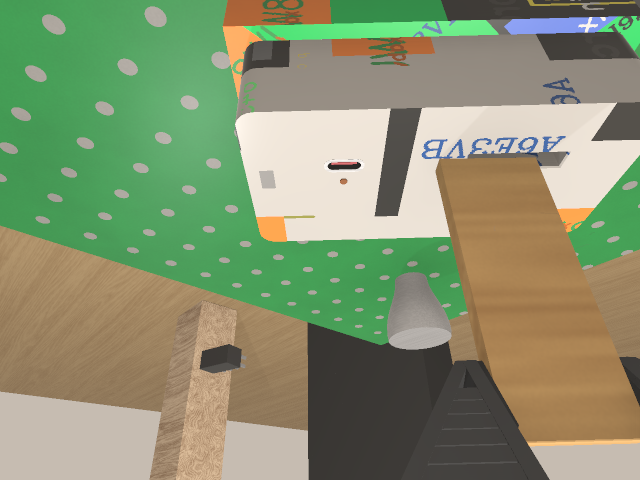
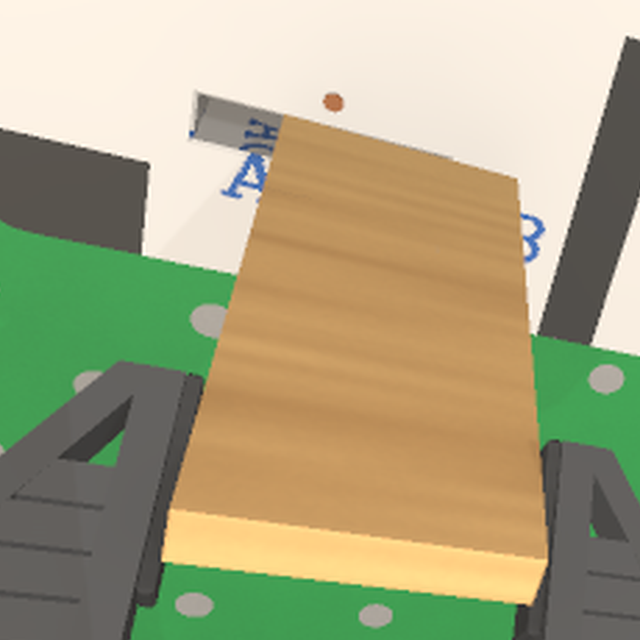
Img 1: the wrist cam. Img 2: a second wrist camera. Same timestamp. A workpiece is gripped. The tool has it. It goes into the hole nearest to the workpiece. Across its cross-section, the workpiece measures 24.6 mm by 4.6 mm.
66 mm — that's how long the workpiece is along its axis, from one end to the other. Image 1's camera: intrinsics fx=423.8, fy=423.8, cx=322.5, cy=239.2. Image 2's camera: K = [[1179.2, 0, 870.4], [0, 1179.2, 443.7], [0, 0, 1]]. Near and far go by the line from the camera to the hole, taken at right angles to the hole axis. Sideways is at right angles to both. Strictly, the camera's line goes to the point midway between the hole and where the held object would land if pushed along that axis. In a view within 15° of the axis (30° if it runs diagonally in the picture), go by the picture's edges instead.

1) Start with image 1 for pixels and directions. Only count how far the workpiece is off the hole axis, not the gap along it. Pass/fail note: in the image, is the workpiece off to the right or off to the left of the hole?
Off to the left
